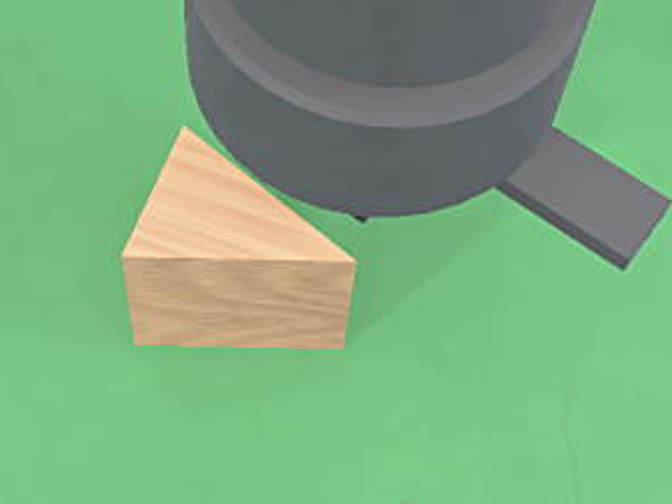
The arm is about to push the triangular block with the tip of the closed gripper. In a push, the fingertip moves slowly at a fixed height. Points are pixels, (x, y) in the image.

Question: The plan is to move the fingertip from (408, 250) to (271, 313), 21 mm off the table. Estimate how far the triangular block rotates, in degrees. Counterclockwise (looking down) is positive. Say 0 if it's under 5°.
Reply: -53
